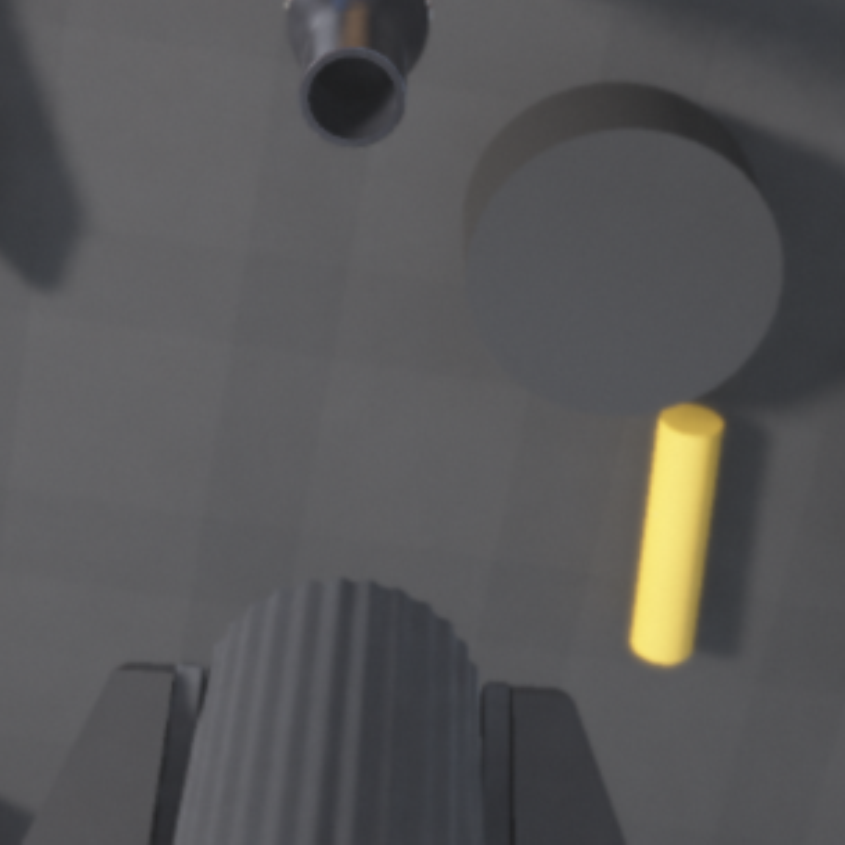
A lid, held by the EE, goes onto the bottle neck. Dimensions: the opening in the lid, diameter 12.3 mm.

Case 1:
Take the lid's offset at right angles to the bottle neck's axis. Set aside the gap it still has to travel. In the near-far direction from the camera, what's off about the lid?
It's too far from the camera.
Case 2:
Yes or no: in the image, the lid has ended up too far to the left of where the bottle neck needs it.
No
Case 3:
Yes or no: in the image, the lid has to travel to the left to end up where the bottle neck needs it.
Yes
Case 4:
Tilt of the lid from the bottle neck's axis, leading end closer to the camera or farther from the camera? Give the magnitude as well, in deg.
0°
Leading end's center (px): (343,695)
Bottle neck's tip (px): (352,98)
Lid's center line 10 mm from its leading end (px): (333,808)
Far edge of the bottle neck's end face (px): (349,148)
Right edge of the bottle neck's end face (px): (406,101)
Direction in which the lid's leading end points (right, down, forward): [0.02, -0.32, 0.95]
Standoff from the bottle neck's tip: 0.0895 m
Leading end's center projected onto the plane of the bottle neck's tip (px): (369,147)
